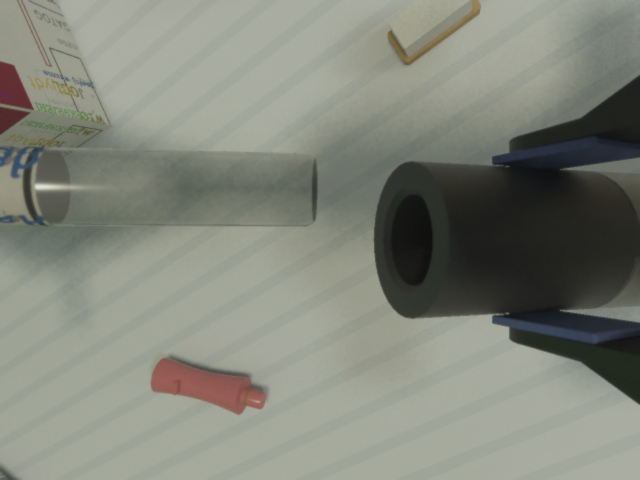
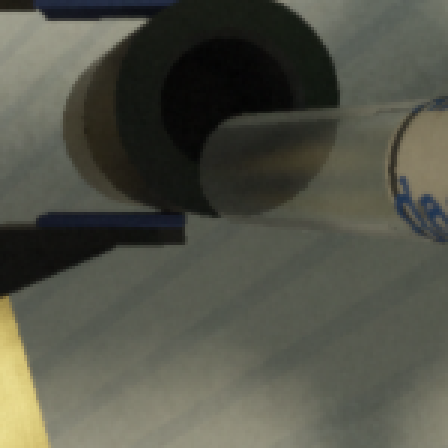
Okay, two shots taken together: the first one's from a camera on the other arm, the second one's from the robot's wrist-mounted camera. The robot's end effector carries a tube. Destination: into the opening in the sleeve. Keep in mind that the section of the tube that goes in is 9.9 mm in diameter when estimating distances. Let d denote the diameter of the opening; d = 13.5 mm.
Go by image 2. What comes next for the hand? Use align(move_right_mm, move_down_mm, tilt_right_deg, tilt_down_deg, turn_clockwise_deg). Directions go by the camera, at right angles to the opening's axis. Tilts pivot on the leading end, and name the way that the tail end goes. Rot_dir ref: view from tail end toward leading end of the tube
align(1.3, -6.7, -12, 0, 0)
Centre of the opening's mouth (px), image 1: (405, 240)
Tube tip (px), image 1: (314, 190)
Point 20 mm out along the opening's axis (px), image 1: (271, 240)
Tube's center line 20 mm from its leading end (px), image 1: (162, 188)
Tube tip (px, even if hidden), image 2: (246, 170)
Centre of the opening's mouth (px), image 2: (228, 103)
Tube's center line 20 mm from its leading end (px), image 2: (354, 170)
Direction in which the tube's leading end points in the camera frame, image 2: [-0.31, 0.00, 0.95]
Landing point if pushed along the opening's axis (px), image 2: (215, 171)
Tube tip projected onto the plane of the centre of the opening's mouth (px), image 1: (410, 193)
